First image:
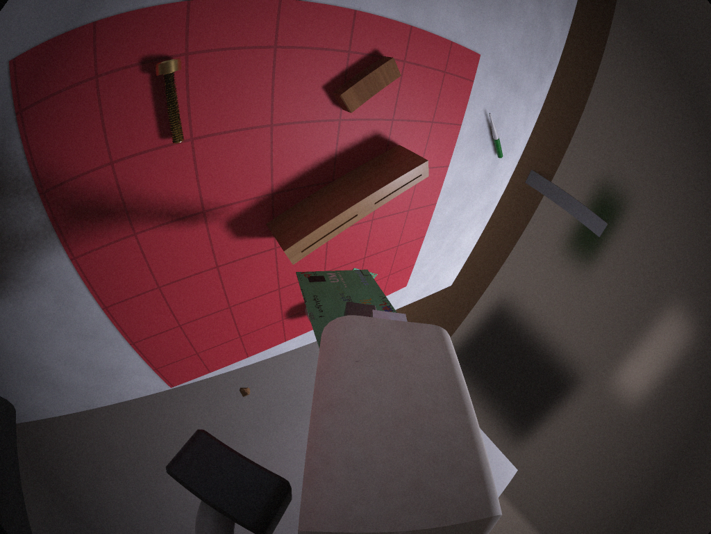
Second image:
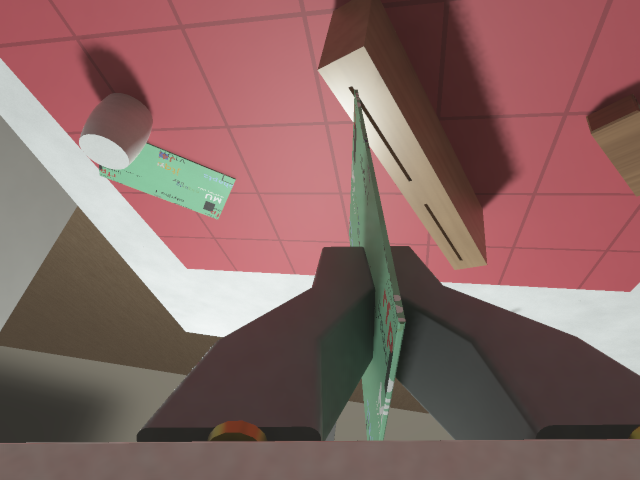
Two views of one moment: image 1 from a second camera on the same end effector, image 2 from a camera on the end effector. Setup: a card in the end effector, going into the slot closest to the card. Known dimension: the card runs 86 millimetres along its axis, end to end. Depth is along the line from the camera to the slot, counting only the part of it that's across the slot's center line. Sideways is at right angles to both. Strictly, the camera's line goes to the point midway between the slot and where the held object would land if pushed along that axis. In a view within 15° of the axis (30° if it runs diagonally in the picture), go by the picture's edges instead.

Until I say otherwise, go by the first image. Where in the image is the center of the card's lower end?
(333, 271)
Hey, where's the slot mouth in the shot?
(329, 232)
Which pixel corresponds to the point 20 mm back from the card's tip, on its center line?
(341, 287)
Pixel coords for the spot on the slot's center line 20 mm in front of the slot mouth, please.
(343, 247)
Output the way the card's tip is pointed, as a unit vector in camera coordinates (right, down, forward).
[-0.34, -0.53, 0.78]
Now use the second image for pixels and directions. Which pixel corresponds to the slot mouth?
(383, 139)
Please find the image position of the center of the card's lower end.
(352, 170)
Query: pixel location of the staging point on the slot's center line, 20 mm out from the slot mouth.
(380, 175)
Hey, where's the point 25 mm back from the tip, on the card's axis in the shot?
(358, 214)
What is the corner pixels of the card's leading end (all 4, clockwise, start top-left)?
(354, 93), (357, 93), (351, 230), (349, 230)
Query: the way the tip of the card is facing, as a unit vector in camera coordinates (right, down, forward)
[0.00, -0.64, 0.77]
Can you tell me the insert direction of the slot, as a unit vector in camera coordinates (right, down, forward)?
[0.16, -0.83, 0.54]
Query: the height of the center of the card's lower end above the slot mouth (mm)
32.2 mm
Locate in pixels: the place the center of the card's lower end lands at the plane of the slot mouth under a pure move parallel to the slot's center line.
(362, 108)
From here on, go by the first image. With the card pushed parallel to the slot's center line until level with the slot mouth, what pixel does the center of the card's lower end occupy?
(312, 245)
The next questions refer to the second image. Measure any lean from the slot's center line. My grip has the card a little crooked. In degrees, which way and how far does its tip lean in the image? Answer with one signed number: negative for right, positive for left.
8.7°
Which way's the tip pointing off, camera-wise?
Away from the camera.
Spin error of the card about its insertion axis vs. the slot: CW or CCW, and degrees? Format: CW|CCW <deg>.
CW 31.2
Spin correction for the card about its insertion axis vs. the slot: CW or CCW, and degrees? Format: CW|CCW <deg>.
CCW 31.2
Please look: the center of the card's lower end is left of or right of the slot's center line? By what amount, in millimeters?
Left, 9.8 mm
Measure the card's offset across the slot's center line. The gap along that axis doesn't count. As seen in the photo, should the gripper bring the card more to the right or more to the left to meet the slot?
It should bring it more to the right.
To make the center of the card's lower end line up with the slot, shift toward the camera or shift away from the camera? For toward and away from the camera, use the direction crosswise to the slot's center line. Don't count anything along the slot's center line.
Away
